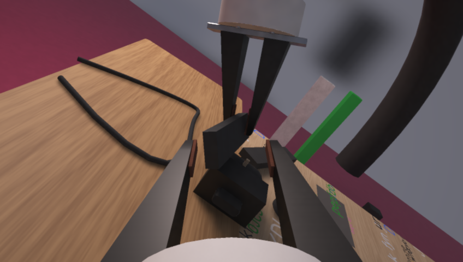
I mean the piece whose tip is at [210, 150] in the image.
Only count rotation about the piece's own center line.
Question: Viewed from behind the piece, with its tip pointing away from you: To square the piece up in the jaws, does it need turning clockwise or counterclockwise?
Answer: Counterclockwise
